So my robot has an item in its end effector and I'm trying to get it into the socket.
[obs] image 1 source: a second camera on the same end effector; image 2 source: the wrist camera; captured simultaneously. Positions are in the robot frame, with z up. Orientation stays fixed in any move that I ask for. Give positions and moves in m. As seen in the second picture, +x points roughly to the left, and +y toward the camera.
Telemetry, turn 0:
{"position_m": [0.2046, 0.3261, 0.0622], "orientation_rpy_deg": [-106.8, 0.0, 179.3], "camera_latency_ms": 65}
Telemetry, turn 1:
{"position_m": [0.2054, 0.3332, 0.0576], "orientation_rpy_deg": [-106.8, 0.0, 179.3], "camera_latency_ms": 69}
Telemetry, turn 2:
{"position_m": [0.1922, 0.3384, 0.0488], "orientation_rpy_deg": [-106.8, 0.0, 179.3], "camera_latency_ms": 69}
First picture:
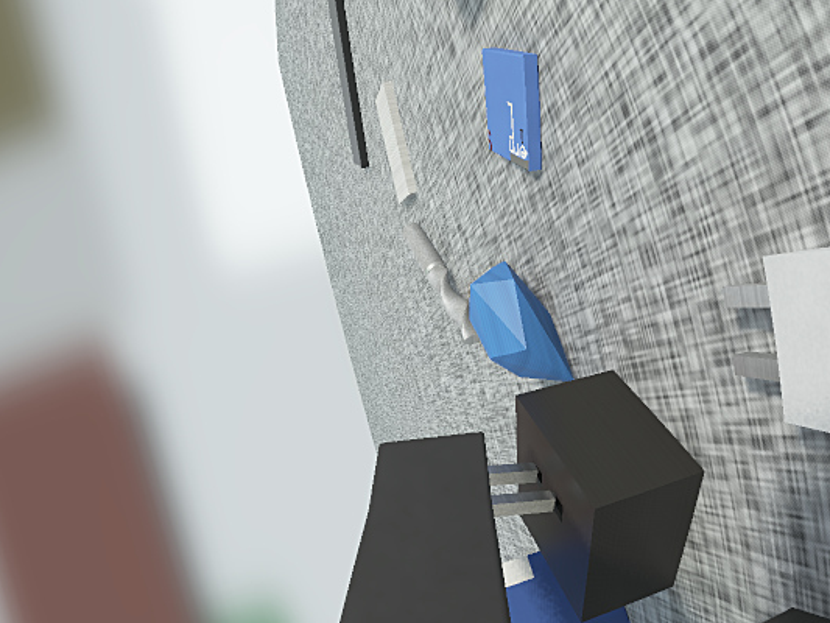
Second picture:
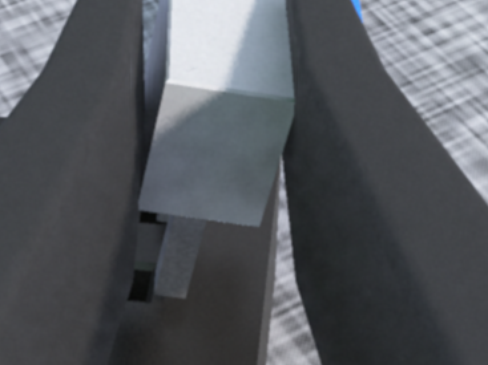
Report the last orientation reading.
[-106.8, 0.0, 179.3]
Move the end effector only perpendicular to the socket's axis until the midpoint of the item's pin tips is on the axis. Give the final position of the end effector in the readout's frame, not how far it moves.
[0.1963, 0.3356, 0.0488]
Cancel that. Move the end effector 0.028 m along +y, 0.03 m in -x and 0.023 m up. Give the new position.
[0.1622, 0.3664, 0.0718]
